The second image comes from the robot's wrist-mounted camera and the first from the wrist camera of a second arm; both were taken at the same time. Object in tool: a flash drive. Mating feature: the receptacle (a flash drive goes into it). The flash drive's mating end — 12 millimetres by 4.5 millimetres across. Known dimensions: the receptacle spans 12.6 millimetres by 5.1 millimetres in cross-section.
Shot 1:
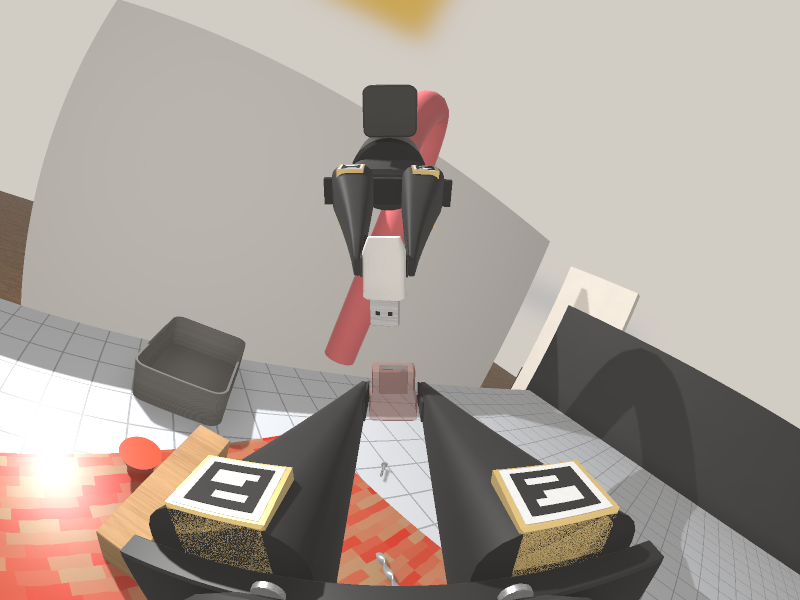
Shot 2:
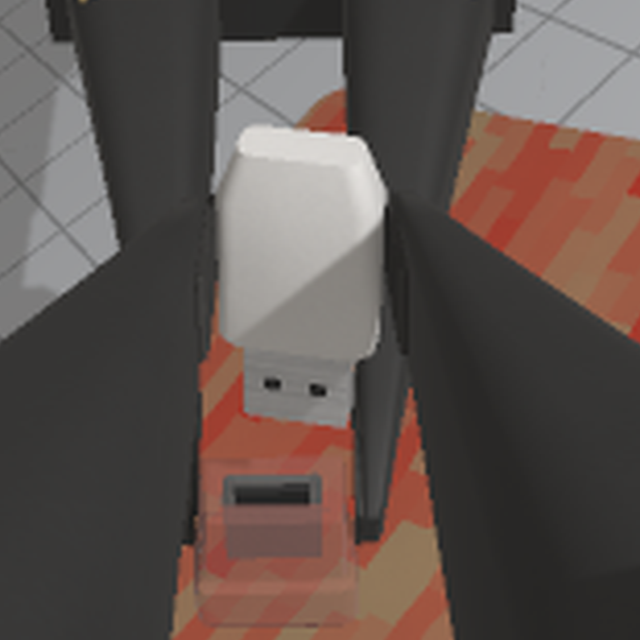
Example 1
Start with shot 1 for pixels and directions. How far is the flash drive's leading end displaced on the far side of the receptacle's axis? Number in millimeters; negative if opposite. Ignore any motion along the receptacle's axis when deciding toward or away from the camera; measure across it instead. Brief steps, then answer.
Shot 1: tip at (385, 324), receptacle at (393, 367)
Shot 2: tip at (298, 409), receptacle at (271, 490)
Let g be the gap along the axis, d the offset away from shot 1's camera, and s the offset to the right in shot 1
s ≈ -3.8 mm
In shot 1 it looks 18.4 mm out along the axis: 0.92 g + 0.39 d + 0.01 s = 18.4
In shot 2 it looks 9.5 mm out along the axis: 0.61 g - 0.79 d + 0.04 s = 9.5
Solving: g = 19.0 mm, d = 2.5 mm
So: 2.5

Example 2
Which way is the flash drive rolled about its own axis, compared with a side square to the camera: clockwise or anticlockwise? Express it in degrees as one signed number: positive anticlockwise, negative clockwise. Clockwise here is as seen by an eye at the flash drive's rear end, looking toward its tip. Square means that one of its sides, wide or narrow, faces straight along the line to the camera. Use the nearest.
-14

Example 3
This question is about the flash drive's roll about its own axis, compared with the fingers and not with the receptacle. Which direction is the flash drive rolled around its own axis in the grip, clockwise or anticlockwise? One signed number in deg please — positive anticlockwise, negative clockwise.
-13

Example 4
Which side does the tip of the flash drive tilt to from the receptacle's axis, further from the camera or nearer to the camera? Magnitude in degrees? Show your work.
If it were straight, the flash drive would be seen about 74° from end-on
It's seen about 69° from end-on
Its rear end leans 74 - 69 = 5° nearer to the camera, so its tip points further from the camera
So: 5 degrees further

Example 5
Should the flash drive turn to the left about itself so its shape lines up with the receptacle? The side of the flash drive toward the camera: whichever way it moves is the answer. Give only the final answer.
no

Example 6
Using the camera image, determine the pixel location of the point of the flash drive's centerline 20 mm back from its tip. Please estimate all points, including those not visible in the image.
(384, 279)

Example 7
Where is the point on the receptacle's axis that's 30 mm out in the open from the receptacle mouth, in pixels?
(394, 300)

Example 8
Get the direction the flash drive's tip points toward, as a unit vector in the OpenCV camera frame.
[0.00, 0.96, 0.29]

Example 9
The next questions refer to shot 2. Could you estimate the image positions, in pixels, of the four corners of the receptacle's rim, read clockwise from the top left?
(222, 475), (320, 473), (322, 504), (221, 506)

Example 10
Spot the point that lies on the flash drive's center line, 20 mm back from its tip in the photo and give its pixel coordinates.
(300, 278)

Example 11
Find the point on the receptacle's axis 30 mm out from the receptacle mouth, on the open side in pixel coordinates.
(262, 332)

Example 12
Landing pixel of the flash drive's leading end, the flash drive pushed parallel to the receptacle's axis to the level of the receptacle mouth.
(301, 504)

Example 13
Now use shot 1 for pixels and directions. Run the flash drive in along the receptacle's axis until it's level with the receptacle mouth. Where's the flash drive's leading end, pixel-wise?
(385, 365)

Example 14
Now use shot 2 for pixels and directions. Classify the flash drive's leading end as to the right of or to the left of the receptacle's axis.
right

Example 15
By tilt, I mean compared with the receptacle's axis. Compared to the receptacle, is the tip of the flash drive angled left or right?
Left.
